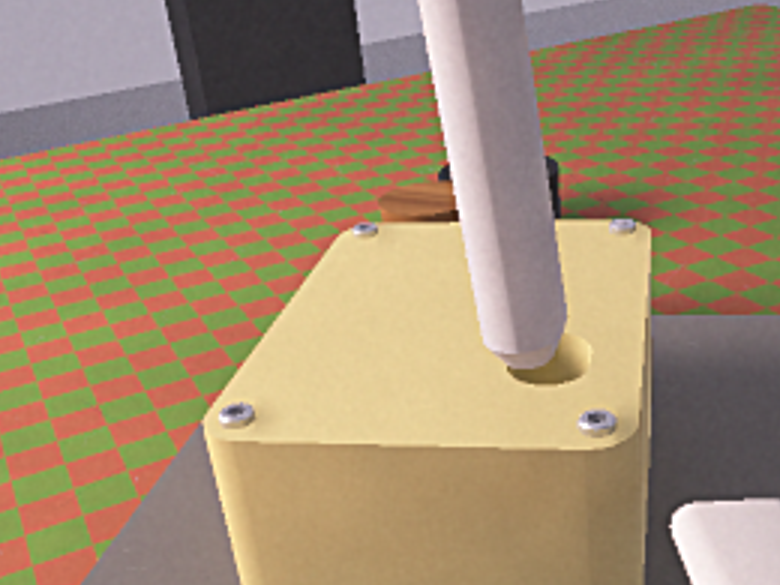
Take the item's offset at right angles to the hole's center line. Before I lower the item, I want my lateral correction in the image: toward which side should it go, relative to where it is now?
The right.
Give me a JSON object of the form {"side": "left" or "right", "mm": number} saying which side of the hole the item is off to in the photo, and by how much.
{"side": "left", "mm": 3}
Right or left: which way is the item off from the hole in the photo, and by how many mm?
Left, 3 mm
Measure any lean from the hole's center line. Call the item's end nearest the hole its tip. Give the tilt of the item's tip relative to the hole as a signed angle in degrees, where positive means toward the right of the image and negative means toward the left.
+5°
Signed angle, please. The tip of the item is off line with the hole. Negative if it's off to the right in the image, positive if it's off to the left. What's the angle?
-5°
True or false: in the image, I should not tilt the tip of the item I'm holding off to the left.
False
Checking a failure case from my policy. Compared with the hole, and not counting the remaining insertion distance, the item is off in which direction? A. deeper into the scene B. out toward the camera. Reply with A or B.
B
